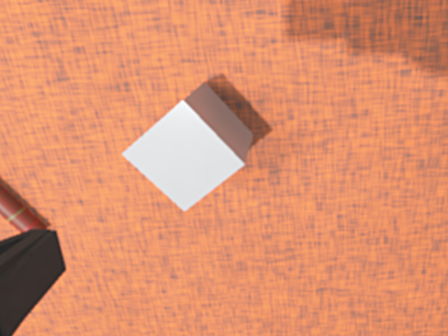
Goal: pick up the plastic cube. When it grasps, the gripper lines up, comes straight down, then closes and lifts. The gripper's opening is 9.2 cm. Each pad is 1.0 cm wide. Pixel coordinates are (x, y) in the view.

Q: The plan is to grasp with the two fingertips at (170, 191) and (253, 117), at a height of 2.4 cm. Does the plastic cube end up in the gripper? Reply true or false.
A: true
